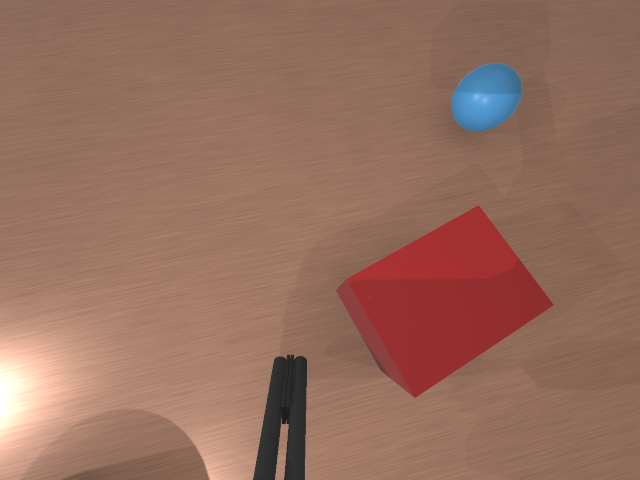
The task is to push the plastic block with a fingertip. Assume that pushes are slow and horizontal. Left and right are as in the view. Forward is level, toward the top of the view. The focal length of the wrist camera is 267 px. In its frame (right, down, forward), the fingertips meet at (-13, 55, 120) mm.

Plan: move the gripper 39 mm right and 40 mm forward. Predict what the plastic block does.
It slides, and turns clockwise by about 25° (seen from above).
